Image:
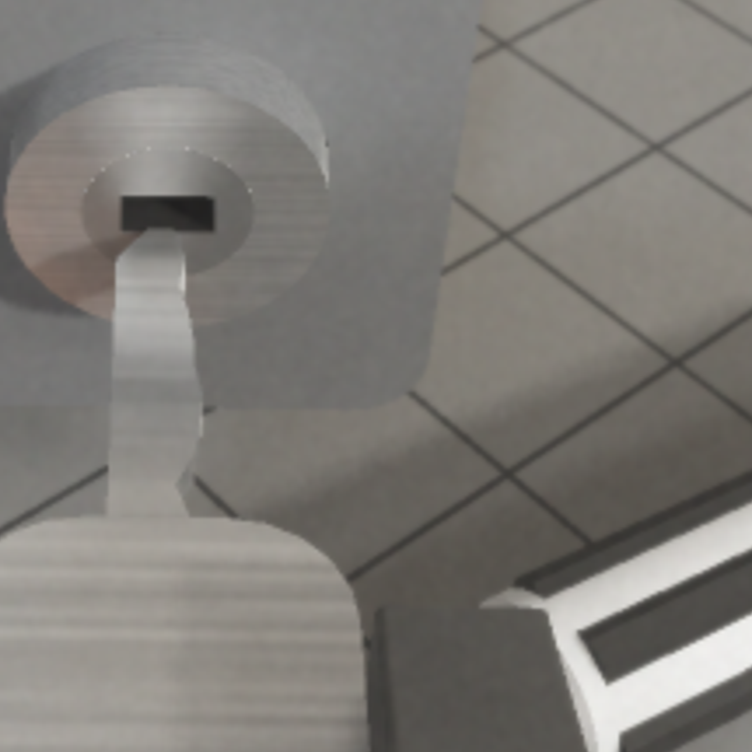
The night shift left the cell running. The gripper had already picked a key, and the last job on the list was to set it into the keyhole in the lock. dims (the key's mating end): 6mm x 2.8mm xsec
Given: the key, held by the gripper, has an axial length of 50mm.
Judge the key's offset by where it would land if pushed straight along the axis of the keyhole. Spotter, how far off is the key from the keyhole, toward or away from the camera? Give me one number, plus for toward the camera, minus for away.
-2.7 mm
